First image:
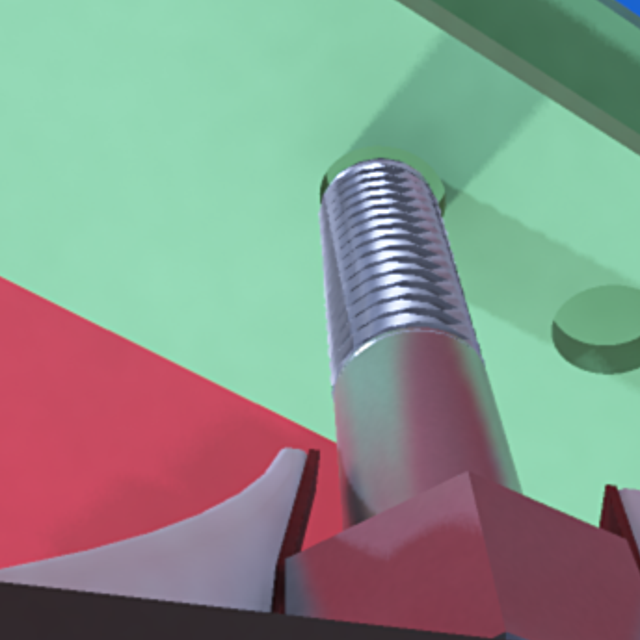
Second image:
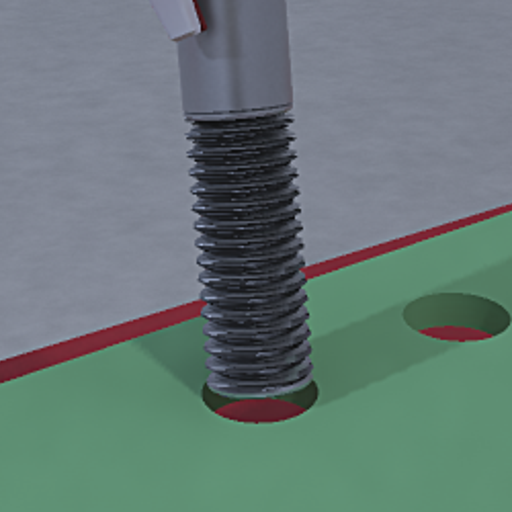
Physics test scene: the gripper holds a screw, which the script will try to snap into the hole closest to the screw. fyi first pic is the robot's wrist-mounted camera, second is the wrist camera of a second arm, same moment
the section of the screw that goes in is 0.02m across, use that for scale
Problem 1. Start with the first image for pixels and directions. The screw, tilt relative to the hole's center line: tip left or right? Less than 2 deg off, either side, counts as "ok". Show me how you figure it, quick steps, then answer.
Tip at [378, 209]
50 mm back along its center line: [411, 393]
If it were straight, that would be at [338, 435]
The difference has a component of 64.8 px right
At about 8.0 px/mm, that's 64.8 / 8.0 = 8.1 mm
Its back end leans asin(8.1 / 50) = 9° that way, so its tip points left
Final answer: left
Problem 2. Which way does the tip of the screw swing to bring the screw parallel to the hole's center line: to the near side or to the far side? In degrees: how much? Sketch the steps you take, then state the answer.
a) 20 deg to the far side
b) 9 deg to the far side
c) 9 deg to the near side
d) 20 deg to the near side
Tip at [378, 209]
50 mm back along its center line: [411, 393]
If it were straight, that would be at [338, 435]
The difference has a component of 44.9 px to the near side
At about 5.68 px/mm, that's 44.9 / 5.68 = 7.9 mm
Its back end leans asin(7.9 / 50) = 9° that way, so its tip points to the far side
Final answer: c
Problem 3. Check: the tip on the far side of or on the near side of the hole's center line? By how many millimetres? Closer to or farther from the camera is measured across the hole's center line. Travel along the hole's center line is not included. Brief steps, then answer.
The first image: tip at [378, 209], hole at [382, 199]
The second image: tip at [260, 383], hole at [259, 391]
Let g be the gap along the axis, d the offset away from the first image's camera, and s the offset to the right in the first image
s ≈ -0.5 mm
In the first image it looks 1.7 mm out along the axis: 0.57 g + 0.82 d = 1.7
In the second image it looks 1.5 mm out along the axis: 0.86 g - 0.26 d + 0.44 s = 1.5
Solving: g = 2.2 mm, d = 0.6 mm
Final answer: 0.6 mm to the far side
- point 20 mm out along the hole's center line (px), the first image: [369, 273]
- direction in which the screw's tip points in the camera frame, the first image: [-0.14, -0.41, 0.90]
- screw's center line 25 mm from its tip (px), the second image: [249, 249]
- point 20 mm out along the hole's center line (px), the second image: [257, 293]
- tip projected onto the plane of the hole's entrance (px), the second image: [260, 393]
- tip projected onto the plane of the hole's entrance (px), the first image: [379, 201]
